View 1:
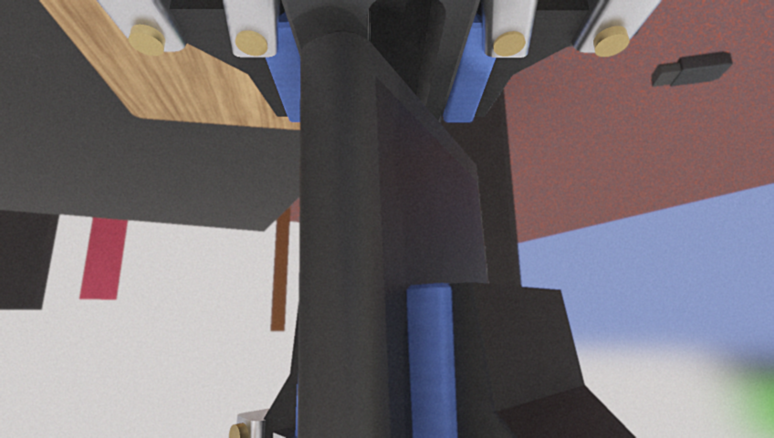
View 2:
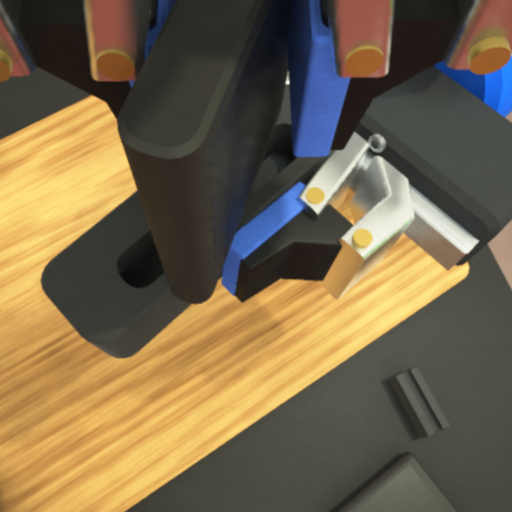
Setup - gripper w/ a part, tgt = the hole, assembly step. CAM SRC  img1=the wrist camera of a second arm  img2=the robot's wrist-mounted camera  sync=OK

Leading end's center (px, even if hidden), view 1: [412, 123]
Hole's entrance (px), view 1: [398, 104]
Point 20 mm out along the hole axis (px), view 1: [400, 208]
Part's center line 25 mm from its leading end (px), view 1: [421, 262]
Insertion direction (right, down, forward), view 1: [-0.01, -0.98, 0.21]
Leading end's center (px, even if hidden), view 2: [229, 190]
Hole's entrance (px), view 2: [215, 201]
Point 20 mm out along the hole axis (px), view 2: [208, 155]
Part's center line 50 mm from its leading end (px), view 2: [234, 12]
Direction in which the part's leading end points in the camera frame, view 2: [-0.03, 0.34, 0.94]
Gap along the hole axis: 5.0 mm
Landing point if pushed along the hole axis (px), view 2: [230, 200]
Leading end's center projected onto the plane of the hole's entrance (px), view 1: [412, 98]
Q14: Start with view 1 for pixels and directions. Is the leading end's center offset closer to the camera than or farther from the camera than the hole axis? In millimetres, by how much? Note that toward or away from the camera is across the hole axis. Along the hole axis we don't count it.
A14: Closer, 2.4 mm
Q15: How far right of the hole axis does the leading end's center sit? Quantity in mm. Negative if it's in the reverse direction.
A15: 2.5
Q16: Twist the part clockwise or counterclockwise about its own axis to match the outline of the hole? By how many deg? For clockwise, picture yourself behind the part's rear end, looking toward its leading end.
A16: Clockwise, 28 deg
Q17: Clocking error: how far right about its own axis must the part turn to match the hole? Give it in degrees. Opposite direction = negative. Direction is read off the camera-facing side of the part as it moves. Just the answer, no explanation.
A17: 28
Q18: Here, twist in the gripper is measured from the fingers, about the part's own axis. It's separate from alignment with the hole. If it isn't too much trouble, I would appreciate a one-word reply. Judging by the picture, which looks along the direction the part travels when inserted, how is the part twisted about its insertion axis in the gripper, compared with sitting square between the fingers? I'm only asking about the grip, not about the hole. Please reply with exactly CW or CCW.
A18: CW
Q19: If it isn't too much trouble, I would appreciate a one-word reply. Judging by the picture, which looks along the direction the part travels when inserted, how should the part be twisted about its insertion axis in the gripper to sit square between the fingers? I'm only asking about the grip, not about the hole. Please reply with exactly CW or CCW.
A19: CCW
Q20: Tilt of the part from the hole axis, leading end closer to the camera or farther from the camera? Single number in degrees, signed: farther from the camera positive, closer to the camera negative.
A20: 2
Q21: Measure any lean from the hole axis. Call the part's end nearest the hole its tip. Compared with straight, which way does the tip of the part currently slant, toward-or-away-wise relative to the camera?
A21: Away from the camera
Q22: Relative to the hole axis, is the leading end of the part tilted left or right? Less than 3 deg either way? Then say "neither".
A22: neither
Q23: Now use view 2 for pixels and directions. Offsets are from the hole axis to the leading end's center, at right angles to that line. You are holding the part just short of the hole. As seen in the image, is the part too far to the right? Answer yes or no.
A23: Yes
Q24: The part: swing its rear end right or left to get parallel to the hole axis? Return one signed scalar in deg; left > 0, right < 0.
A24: 3
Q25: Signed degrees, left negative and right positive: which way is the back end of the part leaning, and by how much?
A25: +3°
